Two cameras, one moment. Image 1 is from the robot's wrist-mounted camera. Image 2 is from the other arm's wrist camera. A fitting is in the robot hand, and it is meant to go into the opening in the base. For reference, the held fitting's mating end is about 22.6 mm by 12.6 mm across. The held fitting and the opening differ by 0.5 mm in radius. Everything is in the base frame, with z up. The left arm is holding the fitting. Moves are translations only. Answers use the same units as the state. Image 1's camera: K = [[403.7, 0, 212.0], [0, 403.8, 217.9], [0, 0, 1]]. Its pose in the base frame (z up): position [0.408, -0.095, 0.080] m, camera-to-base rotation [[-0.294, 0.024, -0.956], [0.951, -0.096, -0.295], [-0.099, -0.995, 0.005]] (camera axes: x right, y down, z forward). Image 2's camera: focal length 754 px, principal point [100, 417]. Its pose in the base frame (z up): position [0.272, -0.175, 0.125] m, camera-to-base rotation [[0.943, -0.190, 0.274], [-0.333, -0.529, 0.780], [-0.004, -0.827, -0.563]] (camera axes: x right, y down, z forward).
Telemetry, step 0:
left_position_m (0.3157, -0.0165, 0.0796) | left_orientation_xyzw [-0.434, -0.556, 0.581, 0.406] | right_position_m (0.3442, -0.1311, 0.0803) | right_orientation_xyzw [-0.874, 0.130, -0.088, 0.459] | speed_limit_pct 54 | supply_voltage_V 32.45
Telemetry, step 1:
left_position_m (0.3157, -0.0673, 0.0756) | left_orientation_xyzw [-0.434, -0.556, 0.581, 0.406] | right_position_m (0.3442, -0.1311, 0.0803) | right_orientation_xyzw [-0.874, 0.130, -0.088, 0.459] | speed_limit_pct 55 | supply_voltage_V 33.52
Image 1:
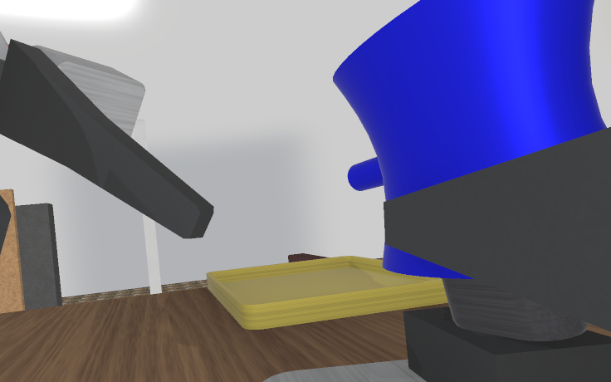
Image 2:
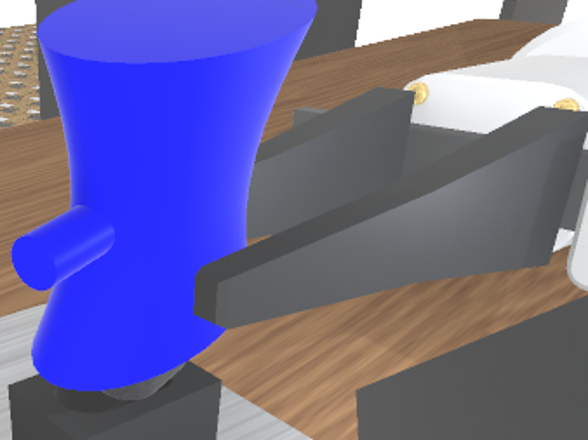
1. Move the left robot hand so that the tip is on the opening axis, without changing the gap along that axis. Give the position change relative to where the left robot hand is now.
(-0.0057, -0.0017, 0.0000)
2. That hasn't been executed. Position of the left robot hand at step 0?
(0.3157, -0.0165, 0.0796)
